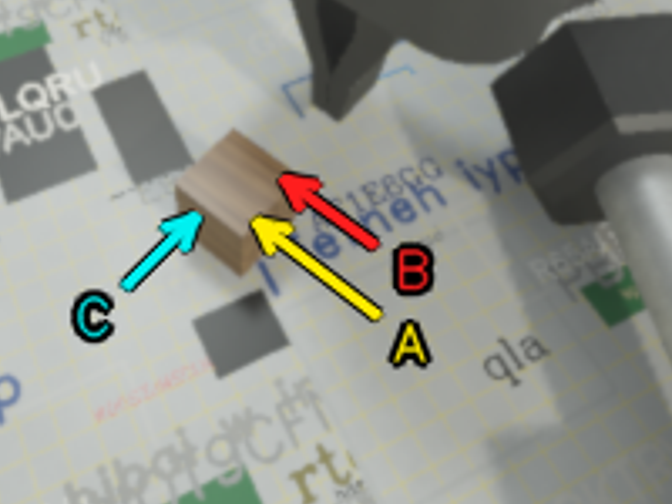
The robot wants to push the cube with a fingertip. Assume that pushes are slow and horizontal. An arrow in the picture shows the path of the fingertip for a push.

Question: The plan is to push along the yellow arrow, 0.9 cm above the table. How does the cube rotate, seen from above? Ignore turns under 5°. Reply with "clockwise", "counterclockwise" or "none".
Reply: none
